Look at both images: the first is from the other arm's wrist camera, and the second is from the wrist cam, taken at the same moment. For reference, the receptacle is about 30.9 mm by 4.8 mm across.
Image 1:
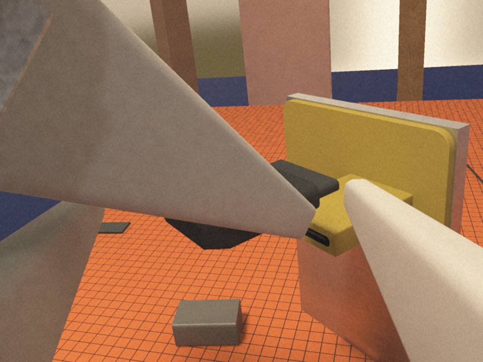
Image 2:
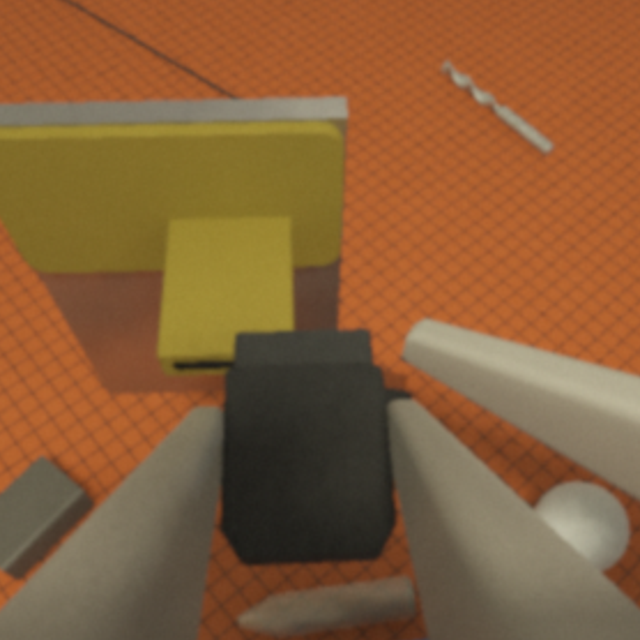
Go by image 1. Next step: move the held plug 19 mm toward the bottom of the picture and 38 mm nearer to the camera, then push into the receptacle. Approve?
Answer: No. That move goes the wrong way. Shift the held plug 19 mm toward the bottom of the picture and 38 mm further from the camera. Then slide it straight in.
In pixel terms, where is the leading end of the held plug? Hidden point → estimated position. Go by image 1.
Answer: (307, 173)
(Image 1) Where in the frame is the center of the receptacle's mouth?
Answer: (303, 229)
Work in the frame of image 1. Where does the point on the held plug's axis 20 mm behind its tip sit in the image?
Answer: (262, 192)
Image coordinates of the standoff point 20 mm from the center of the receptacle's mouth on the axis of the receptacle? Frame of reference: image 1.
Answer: (266, 247)
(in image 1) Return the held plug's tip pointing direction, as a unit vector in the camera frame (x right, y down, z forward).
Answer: [0.81, -0.31, 0.50]
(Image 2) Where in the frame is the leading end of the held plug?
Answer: (303, 334)
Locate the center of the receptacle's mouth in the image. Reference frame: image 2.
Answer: (228, 364)
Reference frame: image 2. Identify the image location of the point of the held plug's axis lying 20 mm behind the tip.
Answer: (305, 416)
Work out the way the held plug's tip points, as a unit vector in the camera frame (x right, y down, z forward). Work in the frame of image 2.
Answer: [-0.04, -0.89, 0.46]
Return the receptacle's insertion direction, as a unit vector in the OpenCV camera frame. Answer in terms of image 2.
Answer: [-0.04, -0.89, 0.46]
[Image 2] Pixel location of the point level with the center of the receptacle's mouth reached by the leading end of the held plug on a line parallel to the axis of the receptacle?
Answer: (301, 280)
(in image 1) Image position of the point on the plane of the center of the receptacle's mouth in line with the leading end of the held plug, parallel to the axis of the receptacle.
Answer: (338, 161)
